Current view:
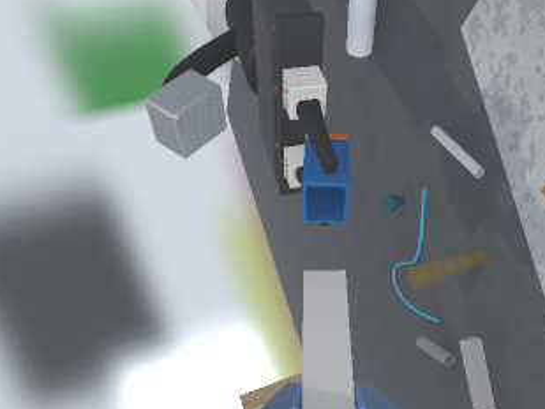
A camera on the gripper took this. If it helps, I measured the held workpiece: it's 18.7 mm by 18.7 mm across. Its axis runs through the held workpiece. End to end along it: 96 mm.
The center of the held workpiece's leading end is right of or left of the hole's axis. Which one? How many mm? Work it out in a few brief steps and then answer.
Tip at (324, 283), hole at (325, 204)
Gap along the axis ≈ 52.7 mm
Pushed straight in, it lands at (325, 210)
Its miss has a component of 0.8 px left
Scale that way ≈ 1.91 px/mm
Offset = 0.8 / 1.91 = 0.4 mm
=> left, 0.4 mm
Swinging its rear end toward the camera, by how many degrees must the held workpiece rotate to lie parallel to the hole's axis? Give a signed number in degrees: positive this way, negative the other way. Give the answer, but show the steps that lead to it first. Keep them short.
If it were straight, the held workpiece would be seen about 46° from end-on
It's seen about 46° from end-on
Its rear end leans 46 - 46 = 0°
=> 0
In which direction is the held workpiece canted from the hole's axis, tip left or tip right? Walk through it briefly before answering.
Tip at (324, 283)
50 mm back along its center line: (327, 375)
If it were straight, that would be at (323, 375)
The difference has a component of 3.6 px right
At about 2.51 px/mm, that's 3.6 / 2.51 = 1.4 mm
Its rear end leans asin(1.4 / 50) = 2° that way, so its tip points left
=> left
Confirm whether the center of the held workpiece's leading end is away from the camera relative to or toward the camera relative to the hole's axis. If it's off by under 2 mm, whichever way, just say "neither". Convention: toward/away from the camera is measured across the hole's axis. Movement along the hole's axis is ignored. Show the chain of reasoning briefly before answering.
Tip at (324, 283), hole at (325, 204)
Gap along the axis ≈ 52.7 mm
Pushed straight in, it lands at (325, 210)
Its miss has a component of 6.3 px away from the camera
Scale that way ≈ 1.64 px/mm
Offset = 6.3 / 1.64 = 3.8 mm
=> away
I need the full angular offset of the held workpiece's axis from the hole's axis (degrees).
2 degrees
